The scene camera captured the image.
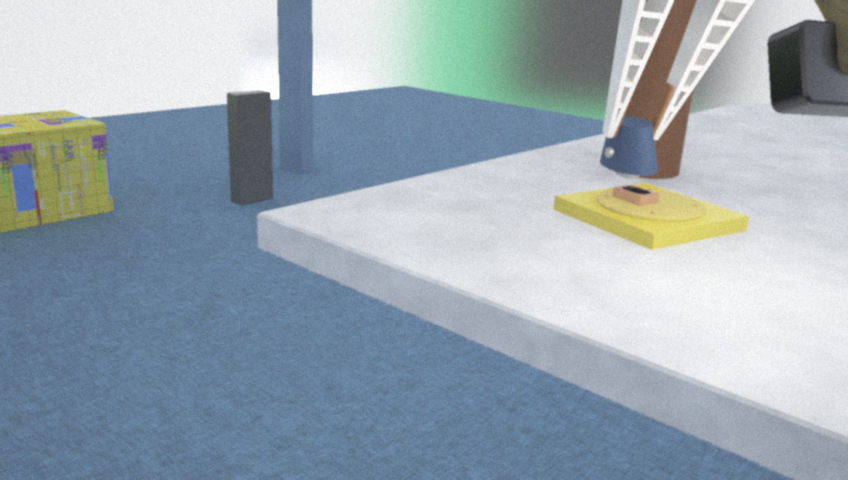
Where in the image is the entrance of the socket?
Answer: [636, 190]
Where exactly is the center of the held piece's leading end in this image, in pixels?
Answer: [627, 174]
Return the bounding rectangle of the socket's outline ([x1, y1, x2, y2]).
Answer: [621, 186, 650, 194]
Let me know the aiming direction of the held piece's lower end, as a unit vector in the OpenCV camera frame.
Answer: [0.04, 0.92, 0.38]
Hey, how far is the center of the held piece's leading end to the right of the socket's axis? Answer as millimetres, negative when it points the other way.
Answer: -8
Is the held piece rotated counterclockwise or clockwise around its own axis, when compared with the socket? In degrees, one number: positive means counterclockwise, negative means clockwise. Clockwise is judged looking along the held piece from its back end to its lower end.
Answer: -12.1
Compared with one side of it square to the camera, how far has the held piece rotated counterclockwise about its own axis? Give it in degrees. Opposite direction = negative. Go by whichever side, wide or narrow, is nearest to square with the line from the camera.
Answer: +34.6
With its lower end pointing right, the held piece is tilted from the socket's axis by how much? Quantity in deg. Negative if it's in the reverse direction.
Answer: +3.7
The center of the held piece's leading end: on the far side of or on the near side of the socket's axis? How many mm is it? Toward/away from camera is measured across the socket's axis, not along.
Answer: Can't tell exactly from this view: probably between 57 mm to the near side and 43 mm to the near side. I'd look again from closer, or from another side.
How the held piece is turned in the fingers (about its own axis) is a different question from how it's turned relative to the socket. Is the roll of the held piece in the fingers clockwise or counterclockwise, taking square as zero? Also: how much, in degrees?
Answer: counterclockwise, 2.9°
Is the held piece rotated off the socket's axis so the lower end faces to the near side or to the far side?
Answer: far side
